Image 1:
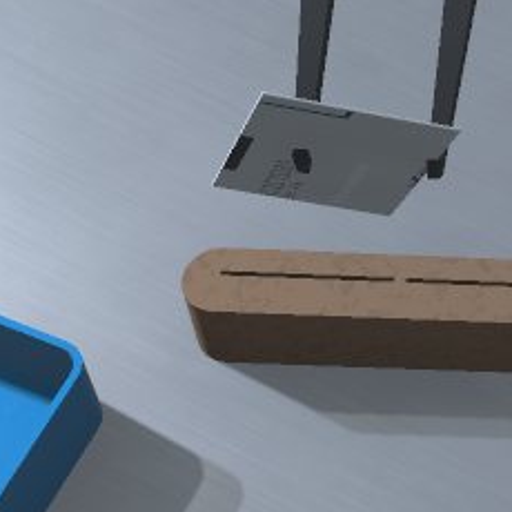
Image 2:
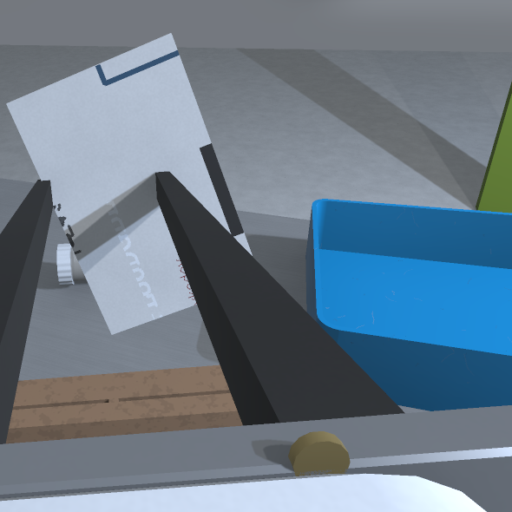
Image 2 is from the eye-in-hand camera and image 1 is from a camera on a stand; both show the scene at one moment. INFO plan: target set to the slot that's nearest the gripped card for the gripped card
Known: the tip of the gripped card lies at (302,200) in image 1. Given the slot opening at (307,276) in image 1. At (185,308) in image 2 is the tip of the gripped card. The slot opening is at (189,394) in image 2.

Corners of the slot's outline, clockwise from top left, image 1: (223,270), (392,277), (391,281), (222,275)
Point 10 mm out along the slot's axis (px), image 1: (304,261)
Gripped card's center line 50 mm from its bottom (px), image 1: (336,151)
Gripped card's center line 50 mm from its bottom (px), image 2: (131,176)
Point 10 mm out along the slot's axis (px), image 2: (189,375)
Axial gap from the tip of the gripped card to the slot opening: 44.1 mm
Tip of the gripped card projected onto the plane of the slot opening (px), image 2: (185,399)
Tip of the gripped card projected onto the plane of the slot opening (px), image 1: (315,270)
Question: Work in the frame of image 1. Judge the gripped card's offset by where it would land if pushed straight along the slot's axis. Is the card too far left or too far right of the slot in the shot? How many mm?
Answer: Right, 2.6 mm
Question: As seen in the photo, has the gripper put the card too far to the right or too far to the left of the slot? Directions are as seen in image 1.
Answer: It has put it too far to the right.
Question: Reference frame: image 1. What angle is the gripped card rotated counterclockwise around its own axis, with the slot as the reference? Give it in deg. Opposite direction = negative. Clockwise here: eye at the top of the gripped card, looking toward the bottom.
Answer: 0
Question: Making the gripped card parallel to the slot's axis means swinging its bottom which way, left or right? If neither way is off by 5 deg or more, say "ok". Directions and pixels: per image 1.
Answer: Right
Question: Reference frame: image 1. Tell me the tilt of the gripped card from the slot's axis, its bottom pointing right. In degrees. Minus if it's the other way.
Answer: -13
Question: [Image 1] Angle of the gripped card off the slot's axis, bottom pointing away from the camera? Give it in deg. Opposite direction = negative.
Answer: +17
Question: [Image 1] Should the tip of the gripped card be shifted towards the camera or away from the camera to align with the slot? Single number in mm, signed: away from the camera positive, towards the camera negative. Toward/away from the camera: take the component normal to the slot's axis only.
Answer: -1.5
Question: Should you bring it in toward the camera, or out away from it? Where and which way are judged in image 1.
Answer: In toward the camera
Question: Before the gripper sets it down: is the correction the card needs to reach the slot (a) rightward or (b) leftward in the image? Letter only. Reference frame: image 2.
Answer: a
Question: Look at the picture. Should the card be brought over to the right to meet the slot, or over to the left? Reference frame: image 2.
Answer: right
